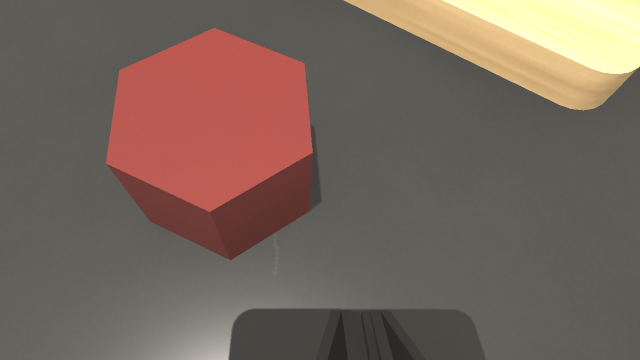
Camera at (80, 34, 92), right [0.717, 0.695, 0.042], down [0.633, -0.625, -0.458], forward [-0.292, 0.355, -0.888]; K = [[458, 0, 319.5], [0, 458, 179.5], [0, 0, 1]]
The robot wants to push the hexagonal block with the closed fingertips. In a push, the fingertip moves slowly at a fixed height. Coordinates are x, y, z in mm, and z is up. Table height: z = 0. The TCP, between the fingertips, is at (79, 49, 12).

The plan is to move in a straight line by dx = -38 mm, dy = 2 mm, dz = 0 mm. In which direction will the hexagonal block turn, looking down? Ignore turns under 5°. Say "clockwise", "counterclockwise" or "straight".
clockwise

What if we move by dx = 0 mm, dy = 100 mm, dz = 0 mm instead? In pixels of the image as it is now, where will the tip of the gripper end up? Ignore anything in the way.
(628, 35)

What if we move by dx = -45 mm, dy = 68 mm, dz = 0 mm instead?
(404, 4)
